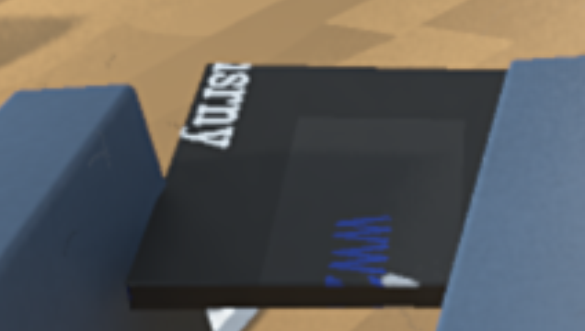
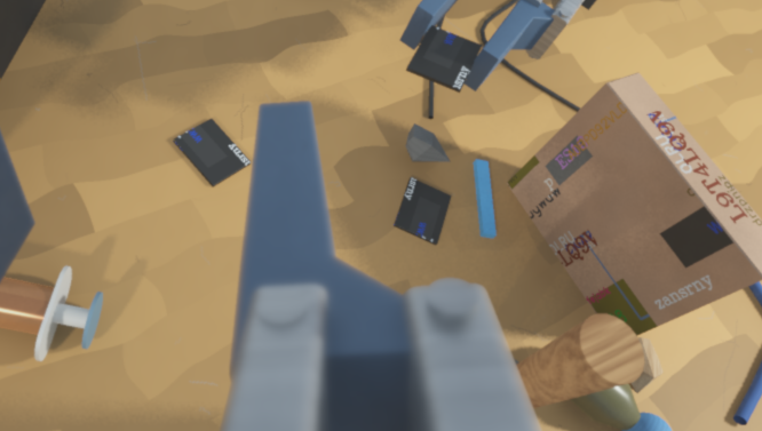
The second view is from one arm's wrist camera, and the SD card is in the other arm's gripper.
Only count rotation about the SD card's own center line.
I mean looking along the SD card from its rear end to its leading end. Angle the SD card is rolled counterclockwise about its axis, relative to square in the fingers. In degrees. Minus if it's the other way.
-9
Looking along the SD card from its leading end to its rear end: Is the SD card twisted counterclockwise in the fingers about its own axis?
Yes
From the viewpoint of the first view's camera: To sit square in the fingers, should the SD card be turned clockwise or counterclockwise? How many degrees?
9° counterclockwise
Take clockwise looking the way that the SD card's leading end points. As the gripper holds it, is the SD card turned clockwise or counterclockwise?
Clockwise
